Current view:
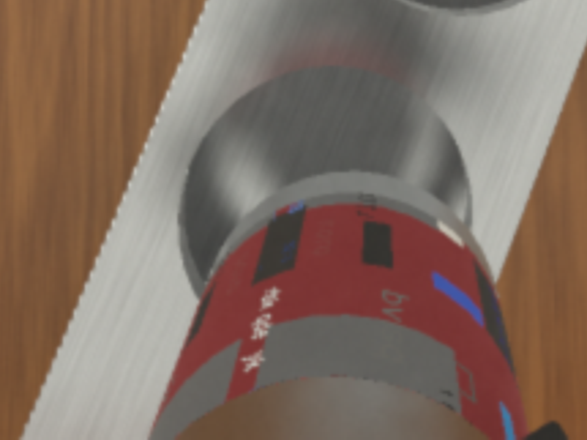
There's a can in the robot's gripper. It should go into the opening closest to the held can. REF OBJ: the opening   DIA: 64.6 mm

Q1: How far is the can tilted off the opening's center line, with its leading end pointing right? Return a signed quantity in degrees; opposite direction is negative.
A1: 5

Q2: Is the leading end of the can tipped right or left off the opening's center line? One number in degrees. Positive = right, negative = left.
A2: 5

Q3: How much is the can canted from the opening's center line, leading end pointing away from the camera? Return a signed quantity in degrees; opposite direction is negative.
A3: -3

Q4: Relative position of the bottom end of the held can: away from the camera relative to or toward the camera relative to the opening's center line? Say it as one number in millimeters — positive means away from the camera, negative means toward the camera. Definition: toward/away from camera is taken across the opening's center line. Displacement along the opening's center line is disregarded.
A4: 9

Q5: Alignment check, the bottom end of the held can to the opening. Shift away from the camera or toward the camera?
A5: toward

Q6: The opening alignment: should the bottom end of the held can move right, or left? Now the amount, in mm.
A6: left, 4 mm

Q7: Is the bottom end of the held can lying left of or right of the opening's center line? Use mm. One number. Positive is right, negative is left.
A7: 4

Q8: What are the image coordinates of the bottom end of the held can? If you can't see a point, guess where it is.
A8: (351, 312)

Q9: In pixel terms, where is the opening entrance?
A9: (327, 215)

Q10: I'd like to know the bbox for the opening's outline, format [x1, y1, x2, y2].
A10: [178, 65, 472, 368]

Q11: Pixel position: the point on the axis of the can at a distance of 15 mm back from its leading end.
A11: (347, 373)

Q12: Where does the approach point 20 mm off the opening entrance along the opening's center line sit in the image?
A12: (328, 267)

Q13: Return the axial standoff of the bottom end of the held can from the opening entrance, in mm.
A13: 20 mm

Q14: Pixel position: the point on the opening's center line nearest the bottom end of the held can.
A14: (328, 268)

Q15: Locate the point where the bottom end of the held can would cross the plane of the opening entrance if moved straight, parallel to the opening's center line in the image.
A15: (348, 254)

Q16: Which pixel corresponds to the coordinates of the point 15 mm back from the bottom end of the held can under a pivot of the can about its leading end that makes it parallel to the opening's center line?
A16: (355, 367)
